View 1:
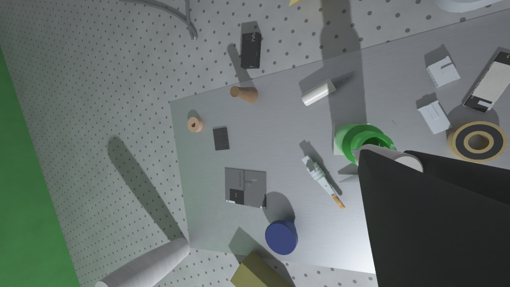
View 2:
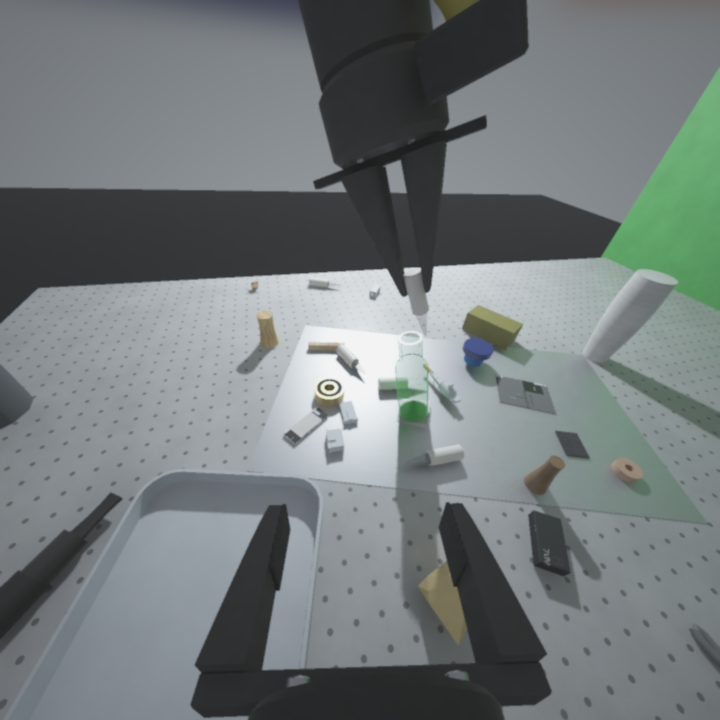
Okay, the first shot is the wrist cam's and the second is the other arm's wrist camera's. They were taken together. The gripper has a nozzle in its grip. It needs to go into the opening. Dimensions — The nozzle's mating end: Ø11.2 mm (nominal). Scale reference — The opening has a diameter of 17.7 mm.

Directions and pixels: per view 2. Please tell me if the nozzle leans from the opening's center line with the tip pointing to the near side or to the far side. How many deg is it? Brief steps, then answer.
Tip at (425,335)
50 mm back along its center line: (415,284)
If it were straight, that would be at (425,284)
The difference has a component of 0.8 px to the far side
At about 0.52 px/mm, that's 0.8 / 0.52 = 1.5 mm
Its rear end leans asin(1.5 / 50) = 2° that way, so its tip points to the near side
So: Near side, 2°

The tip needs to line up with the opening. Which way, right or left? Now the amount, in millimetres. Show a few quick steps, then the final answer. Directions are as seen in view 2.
Tip at (425,335), opening at (410,337)
Gap along the axis ≈ 2.4 mm
Pushed straight in, it lands at (425,337)
Its miss has a component of 15.5 px right
Scale that way ≈ 1.09 px/mm
Offset = 15.5 / 1.09 = 14.2 mm
So: Left, 14.2 mm

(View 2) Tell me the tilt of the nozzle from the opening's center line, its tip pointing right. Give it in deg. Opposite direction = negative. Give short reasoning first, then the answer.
Tip at (425,335)
50 mm back along its center line: (415,284)
If it were straight, that would be at (425,284)
The difference has a component of 10.6 px left
At about 1.25 px/mm, that's 10.6 / 1.25 = 8.5 mm
Its rear end leans asin(8.5 / 50) = 10° that way, so its tip points right
So: 10
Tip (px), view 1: (352,150)
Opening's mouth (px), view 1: (375,150)
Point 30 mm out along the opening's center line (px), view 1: (389,156)
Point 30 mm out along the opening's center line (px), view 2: (409,309)
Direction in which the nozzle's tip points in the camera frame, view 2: [0.30, 0.77, 0.57]
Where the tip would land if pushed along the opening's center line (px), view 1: (352,150)

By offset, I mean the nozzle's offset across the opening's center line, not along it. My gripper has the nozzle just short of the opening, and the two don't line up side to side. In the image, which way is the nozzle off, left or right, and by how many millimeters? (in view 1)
Left, 14.3 mm

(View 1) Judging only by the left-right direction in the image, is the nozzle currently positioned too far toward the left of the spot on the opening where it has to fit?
Yes
